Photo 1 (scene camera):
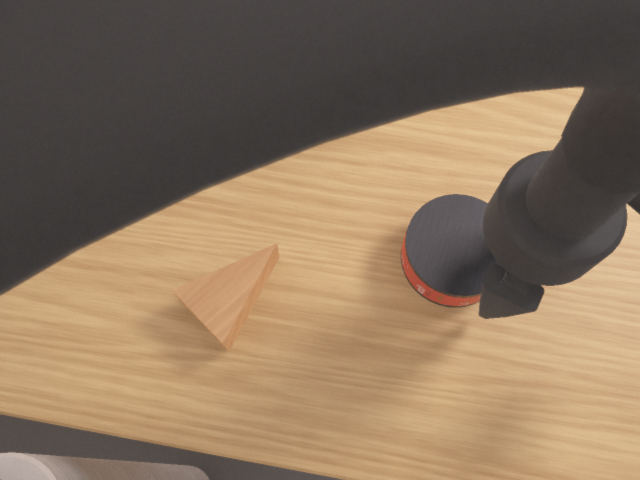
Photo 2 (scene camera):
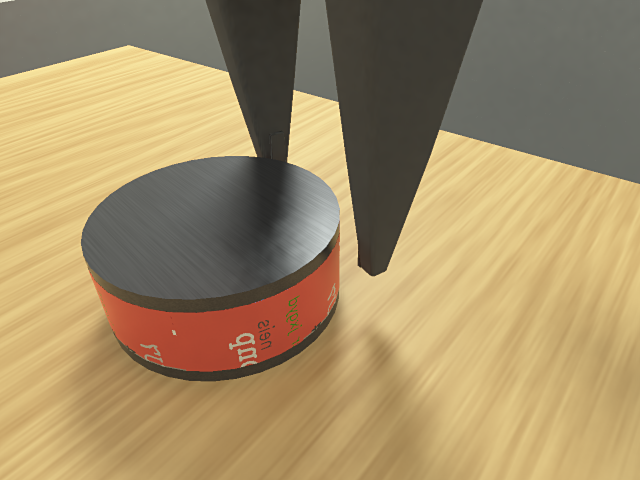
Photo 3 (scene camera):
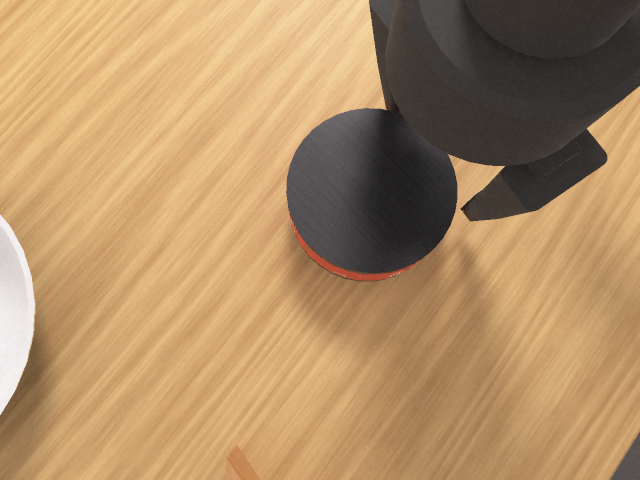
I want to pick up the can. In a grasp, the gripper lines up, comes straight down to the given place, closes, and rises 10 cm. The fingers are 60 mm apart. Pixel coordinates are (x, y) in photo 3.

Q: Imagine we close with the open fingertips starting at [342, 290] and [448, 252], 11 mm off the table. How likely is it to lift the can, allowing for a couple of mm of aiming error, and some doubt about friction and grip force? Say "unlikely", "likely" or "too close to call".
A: unlikely
